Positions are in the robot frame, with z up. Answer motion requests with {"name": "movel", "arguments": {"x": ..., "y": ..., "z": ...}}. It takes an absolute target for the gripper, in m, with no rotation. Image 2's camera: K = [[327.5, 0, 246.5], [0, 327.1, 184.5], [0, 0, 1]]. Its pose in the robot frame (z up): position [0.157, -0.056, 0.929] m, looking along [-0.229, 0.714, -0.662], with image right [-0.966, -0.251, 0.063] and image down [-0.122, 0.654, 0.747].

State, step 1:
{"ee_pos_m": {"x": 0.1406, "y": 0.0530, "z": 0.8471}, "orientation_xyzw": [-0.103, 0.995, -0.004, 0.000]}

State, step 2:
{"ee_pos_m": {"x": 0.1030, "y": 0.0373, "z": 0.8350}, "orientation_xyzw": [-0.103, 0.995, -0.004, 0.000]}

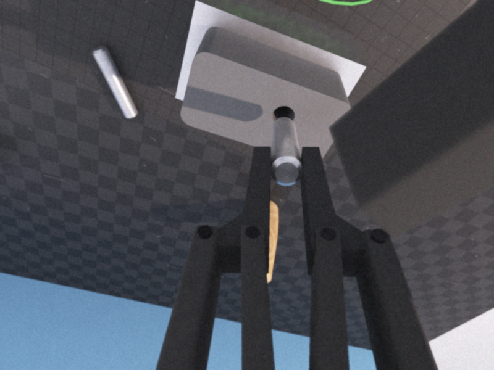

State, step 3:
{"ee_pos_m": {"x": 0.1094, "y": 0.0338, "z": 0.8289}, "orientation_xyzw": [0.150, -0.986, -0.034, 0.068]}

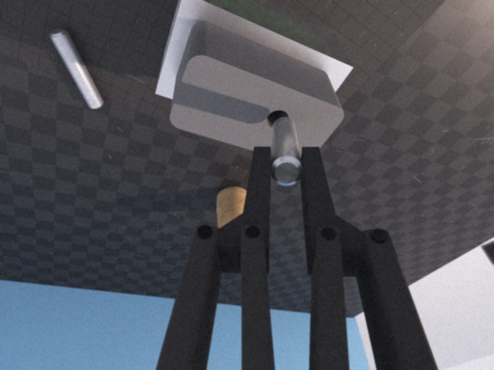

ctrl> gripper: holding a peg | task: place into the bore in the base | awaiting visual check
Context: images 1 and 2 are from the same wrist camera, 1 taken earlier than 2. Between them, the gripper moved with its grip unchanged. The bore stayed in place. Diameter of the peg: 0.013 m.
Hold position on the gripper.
{"name": "movel", "arguments": {"x": 0.1094, "y": 0.0338, "z": 0.8289}}

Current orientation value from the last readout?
[0.150, -0.986, -0.034, 0.068]
